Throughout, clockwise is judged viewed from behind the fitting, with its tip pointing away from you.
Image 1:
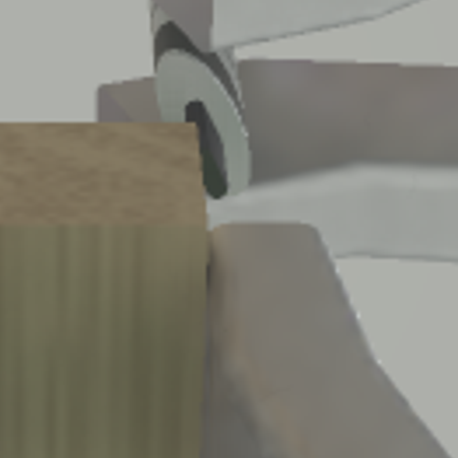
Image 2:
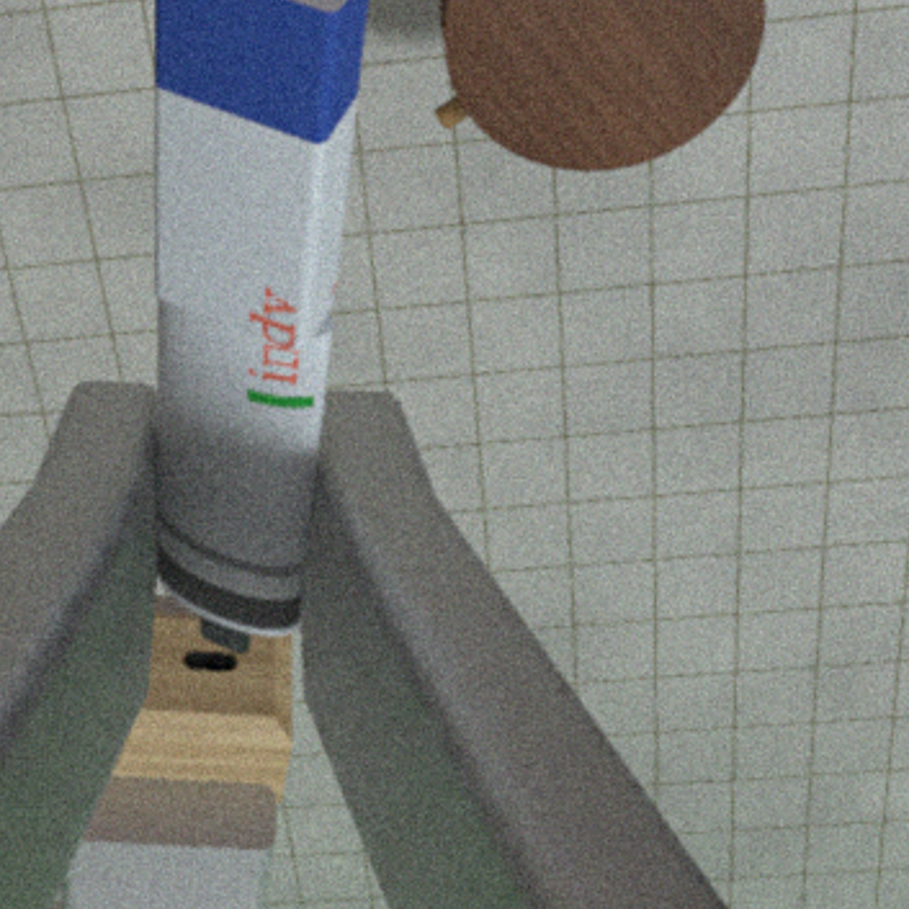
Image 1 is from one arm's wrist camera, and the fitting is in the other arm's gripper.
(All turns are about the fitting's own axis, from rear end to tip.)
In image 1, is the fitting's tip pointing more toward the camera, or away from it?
toward

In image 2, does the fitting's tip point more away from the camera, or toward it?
away

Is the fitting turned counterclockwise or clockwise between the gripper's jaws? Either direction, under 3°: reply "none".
clockwise
